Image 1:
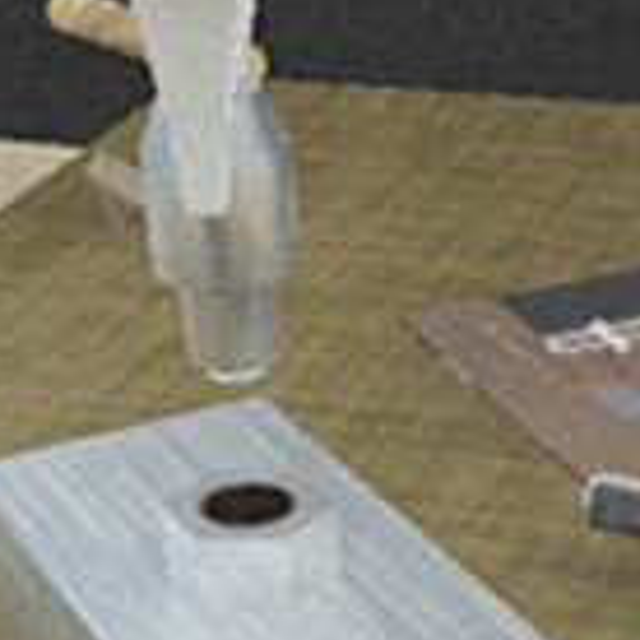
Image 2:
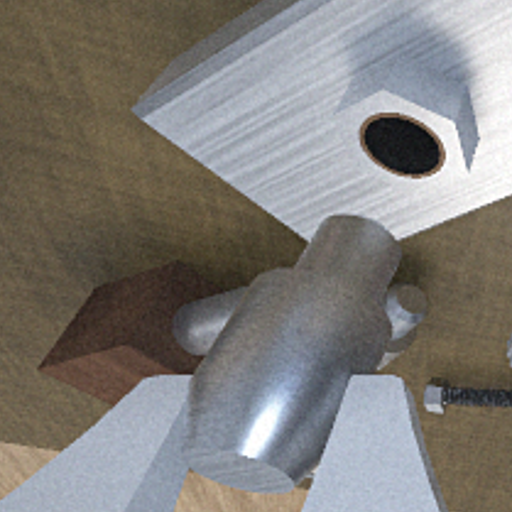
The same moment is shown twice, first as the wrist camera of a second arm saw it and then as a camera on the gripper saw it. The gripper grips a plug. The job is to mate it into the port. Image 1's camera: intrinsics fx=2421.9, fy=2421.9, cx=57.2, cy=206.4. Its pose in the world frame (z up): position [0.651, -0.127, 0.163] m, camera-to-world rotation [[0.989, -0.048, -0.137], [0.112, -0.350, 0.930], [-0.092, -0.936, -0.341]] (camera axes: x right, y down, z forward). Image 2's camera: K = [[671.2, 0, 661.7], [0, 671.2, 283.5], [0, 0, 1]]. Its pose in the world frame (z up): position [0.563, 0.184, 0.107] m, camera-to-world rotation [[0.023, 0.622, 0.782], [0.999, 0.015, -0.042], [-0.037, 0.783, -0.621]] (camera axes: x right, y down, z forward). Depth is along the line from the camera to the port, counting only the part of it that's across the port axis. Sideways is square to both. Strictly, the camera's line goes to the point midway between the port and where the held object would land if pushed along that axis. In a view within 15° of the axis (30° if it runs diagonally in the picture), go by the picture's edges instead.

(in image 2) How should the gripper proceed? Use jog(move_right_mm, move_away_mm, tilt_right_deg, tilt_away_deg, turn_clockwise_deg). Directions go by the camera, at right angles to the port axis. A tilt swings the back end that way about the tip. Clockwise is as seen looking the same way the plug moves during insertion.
jog(0.0, 0.0, 4, -1, 0)
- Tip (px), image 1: (237, 365)
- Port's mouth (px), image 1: (247, 504)
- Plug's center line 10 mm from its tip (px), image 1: (229, 290)
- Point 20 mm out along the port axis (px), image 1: (237, 355)
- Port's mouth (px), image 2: (402, 146)
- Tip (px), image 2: (365, 234)
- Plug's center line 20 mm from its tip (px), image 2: (302, 352)
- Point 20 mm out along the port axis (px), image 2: (363, 240)
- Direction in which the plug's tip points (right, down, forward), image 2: [0.10, -0.76, 0.64]
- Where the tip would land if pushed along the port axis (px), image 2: (402, 146)
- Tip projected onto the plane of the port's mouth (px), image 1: (248, 505)
